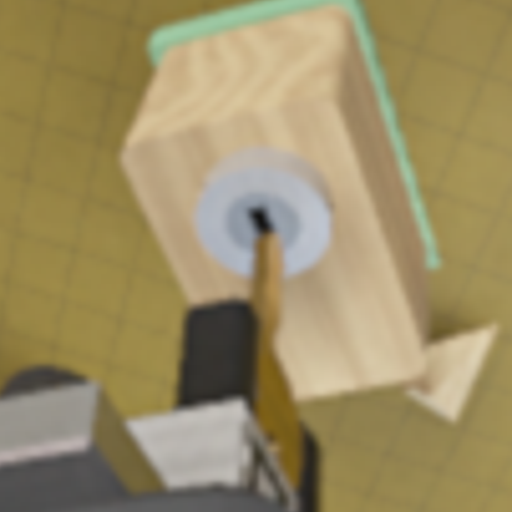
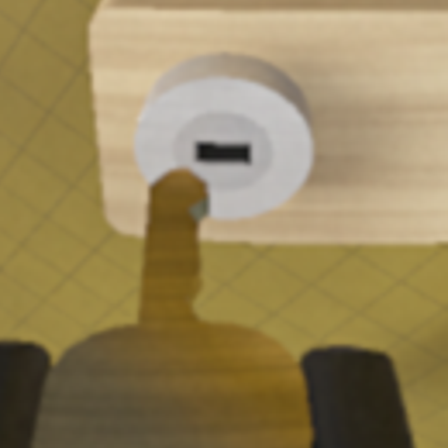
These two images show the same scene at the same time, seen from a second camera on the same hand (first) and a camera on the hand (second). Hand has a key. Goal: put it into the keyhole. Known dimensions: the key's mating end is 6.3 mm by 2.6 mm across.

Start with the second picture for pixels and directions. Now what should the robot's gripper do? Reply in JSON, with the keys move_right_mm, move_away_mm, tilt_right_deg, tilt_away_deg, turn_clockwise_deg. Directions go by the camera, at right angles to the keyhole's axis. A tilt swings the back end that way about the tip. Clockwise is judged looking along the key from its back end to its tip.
{"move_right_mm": 4.3, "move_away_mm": 3.3, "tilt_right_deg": -7, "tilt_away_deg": 3, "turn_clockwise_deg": 1}
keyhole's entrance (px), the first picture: (262, 224)
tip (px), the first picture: (270, 238)
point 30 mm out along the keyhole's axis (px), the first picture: (237, 349)
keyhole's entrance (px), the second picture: (222, 152)
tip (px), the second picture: (179, 177)
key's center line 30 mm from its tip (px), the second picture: (174, 392)
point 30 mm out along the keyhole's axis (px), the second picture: (192, 340)
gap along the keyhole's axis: 10.2 mm
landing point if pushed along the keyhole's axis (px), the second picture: (191, 125)
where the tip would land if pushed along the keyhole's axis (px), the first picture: (278, 200)
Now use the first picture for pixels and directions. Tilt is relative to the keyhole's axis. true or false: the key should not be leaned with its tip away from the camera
false
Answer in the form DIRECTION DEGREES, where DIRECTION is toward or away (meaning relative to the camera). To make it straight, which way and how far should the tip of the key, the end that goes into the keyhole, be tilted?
away 5
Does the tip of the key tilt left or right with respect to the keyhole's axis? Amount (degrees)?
left, 5 degrees
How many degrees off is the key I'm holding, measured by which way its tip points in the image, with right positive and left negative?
-5°
